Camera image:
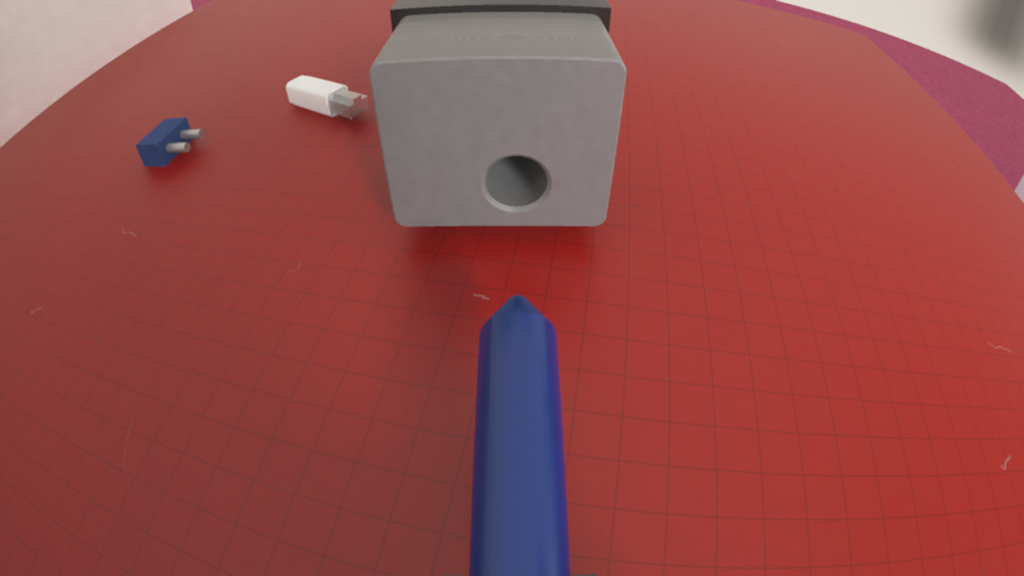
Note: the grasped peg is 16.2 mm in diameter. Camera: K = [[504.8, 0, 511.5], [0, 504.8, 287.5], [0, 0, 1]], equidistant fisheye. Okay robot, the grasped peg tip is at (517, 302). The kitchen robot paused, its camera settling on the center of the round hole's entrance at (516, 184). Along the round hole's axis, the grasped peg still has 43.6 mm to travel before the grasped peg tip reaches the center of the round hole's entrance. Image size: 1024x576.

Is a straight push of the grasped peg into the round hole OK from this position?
Not yet. Move the grasped peg 0.6 mm toward the viewer. Then push it straight in.
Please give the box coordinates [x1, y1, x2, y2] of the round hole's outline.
[485, 158, 547, 209]
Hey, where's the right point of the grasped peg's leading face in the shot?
(527, 301)
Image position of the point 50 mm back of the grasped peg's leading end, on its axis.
(519, 526)
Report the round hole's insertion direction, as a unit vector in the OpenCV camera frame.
[0.00, -0.73, 0.68]
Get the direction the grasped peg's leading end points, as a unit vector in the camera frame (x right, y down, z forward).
[0.00, -0.73, 0.68]
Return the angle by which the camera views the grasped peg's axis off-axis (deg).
48°
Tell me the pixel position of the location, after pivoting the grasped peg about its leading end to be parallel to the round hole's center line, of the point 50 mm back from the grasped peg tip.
(519, 527)
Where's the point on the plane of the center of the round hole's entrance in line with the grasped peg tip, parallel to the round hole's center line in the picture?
(516, 186)
